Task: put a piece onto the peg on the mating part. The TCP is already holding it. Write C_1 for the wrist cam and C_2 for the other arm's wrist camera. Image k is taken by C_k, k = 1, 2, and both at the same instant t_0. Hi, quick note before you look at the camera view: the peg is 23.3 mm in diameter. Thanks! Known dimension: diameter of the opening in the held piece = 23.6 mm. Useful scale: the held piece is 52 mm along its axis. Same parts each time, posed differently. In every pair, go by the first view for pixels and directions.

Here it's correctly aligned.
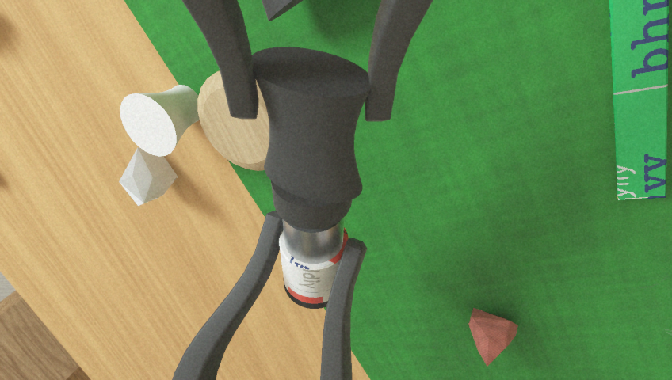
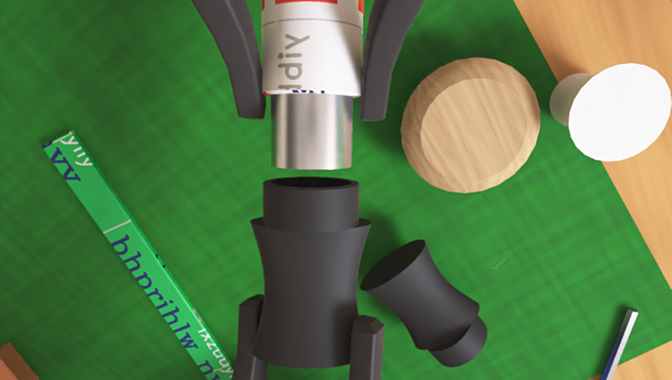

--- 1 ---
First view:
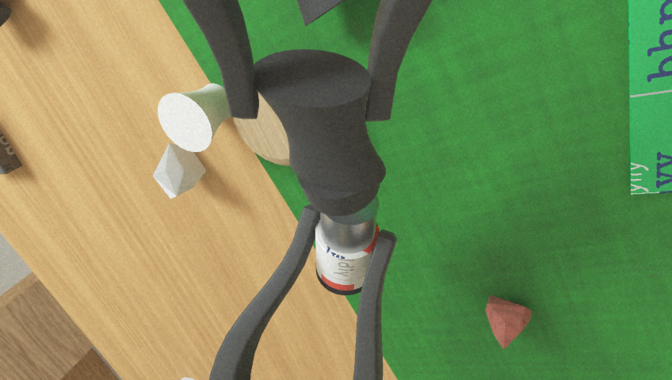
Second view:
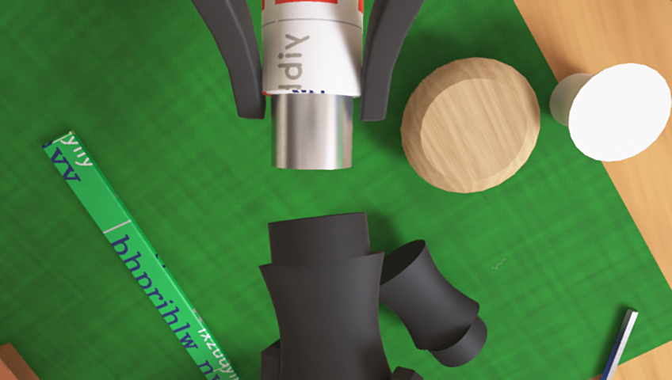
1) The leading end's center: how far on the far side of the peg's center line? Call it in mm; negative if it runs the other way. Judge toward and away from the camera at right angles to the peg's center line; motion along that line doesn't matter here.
-3.4

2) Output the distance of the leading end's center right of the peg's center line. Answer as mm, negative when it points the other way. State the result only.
-3.3

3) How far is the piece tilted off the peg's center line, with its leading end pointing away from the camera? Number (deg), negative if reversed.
9

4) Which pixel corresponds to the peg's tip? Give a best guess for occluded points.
[349, 201]

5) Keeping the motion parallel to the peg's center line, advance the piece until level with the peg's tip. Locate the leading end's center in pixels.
[340, 207]

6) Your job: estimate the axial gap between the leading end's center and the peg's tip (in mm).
14.4 mm

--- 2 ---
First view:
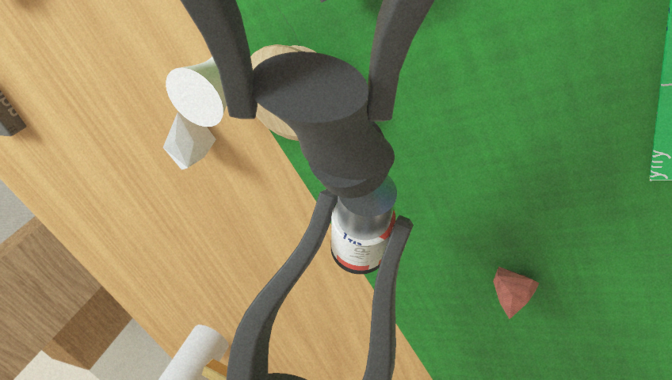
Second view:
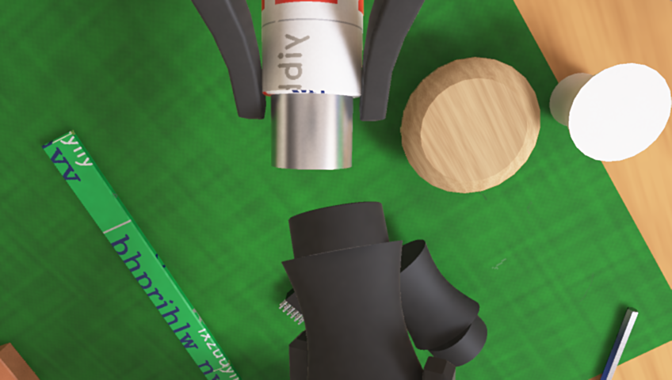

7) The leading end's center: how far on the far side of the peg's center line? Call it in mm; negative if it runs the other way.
2.8

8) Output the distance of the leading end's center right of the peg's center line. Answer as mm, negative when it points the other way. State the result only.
-6.5

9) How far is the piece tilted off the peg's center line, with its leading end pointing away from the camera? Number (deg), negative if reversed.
15

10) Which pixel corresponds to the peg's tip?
[367, 191]

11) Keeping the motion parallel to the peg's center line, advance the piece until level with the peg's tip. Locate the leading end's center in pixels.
[352, 183]

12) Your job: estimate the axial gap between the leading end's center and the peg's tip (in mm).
13.8 mm
